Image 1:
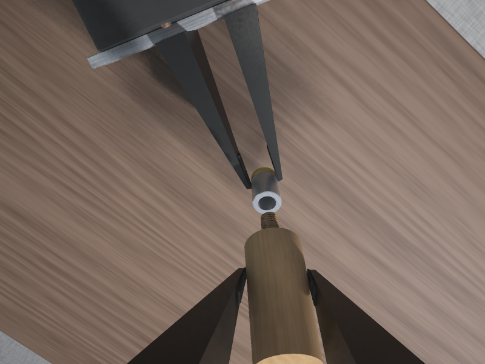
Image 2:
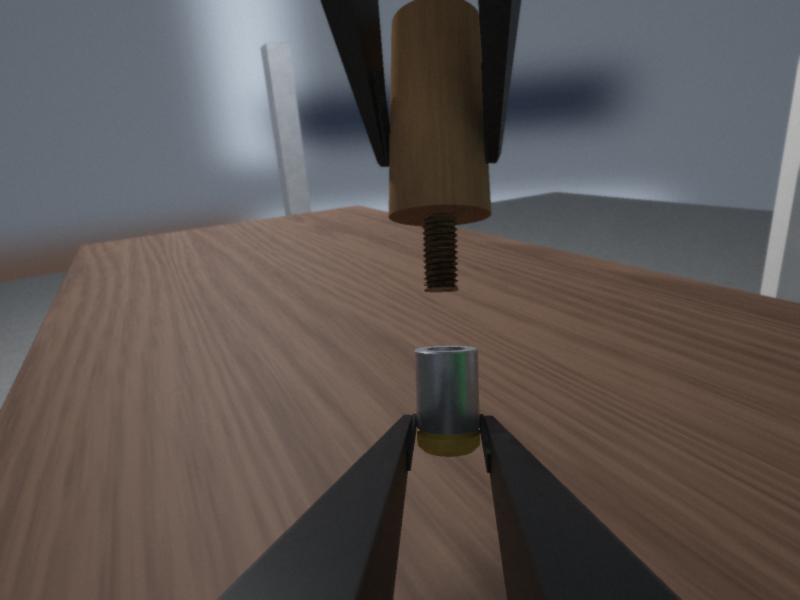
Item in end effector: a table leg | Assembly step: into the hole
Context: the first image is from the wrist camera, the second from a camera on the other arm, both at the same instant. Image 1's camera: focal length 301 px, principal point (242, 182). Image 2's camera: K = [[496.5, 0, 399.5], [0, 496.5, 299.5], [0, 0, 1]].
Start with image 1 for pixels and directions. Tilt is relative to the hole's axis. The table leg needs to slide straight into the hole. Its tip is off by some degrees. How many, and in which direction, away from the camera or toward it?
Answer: 3 degrees, toward the camera.

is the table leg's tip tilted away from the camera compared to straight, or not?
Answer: no

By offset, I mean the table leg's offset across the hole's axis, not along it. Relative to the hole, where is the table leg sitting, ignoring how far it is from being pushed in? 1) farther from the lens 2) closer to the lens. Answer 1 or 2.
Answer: 2

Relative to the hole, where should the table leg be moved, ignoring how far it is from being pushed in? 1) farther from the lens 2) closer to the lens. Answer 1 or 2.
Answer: 1

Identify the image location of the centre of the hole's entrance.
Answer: (267, 203)

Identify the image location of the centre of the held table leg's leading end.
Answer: (269, 217)

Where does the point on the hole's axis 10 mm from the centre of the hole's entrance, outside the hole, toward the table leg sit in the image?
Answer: (268, 214)

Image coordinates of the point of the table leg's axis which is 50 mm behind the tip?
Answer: (279, 300)

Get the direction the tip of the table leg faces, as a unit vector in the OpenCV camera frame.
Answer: [-0.02, -0.61, 0.79]

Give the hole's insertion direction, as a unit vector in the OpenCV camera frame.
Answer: [-0.01, -0.57, 0.82]

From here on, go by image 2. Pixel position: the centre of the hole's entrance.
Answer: (445, 348)

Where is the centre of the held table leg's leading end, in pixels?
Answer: (441, 291)

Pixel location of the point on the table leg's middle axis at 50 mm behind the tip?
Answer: (437, 114)

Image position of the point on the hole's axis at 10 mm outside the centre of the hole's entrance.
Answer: (444, 313)

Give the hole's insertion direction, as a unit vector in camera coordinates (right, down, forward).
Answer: [0.03, 1.00, 0.01]

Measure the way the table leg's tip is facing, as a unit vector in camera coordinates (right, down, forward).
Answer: [0.02, 1.00, -0.04]

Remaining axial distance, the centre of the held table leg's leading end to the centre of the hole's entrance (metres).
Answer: 0.0163 m

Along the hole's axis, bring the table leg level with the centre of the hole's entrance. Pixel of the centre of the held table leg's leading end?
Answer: (442, 349)

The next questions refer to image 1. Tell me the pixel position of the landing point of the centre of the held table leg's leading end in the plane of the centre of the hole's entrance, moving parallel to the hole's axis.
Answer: (267, 199)
